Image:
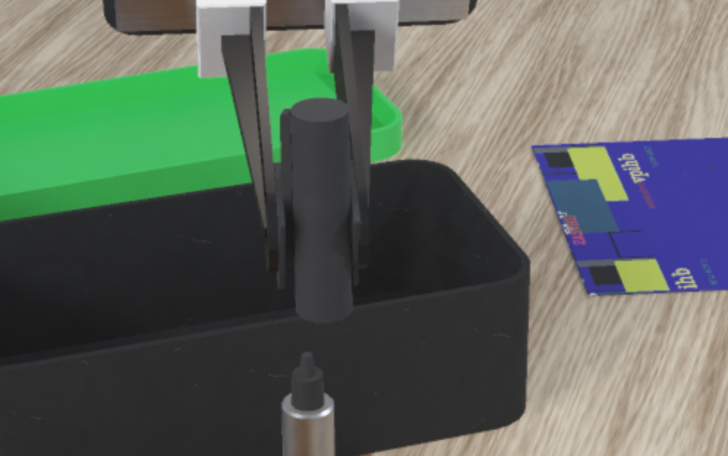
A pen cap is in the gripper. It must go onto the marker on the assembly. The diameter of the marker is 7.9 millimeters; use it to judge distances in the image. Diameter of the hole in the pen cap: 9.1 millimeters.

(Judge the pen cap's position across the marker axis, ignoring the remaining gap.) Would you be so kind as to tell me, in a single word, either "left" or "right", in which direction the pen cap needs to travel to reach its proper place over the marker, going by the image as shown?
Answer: left

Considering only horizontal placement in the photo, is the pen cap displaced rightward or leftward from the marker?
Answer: It's displaced rightward.

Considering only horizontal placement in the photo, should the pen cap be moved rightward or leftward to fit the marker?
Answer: It should be moved leftward.

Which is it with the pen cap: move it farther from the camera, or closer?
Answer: Move it closer to the camera, 4 mm.
